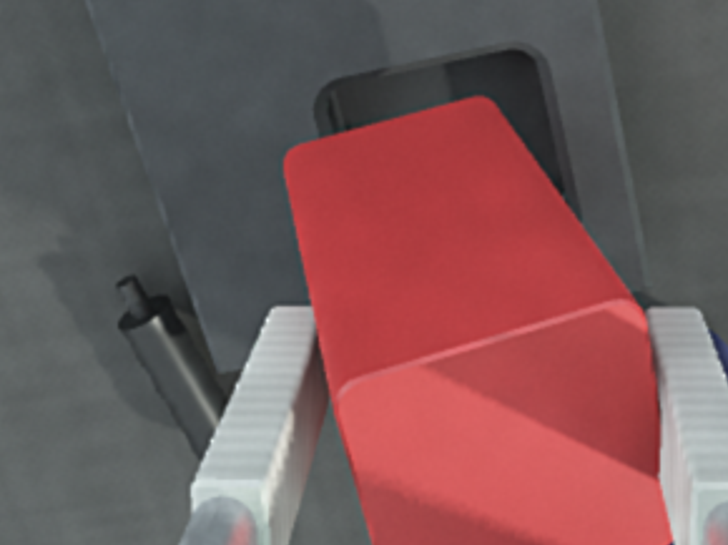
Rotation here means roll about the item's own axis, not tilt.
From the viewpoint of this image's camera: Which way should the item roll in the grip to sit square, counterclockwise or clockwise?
clockwise

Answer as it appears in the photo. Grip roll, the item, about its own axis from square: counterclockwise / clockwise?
counterclockwise
